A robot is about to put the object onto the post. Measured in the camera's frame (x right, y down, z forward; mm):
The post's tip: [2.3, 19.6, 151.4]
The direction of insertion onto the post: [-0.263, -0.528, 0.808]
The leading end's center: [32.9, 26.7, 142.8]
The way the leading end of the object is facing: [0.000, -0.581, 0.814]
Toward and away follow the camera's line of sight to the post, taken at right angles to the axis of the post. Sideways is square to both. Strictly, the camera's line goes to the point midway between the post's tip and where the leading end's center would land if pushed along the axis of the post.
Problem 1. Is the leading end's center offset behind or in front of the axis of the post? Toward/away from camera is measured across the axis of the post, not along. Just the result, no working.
Behind

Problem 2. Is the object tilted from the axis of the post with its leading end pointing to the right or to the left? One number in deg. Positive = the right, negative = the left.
15

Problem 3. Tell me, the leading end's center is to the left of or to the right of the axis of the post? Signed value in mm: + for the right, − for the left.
23.7
